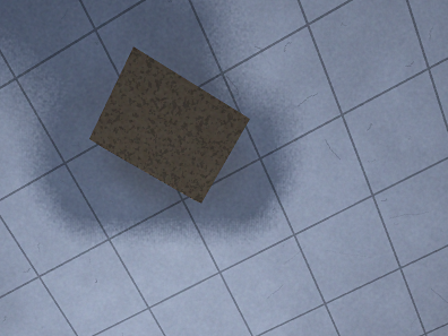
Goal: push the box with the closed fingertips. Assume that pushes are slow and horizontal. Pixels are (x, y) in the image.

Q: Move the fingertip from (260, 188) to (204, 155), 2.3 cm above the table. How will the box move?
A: It slides along with almost no turn.
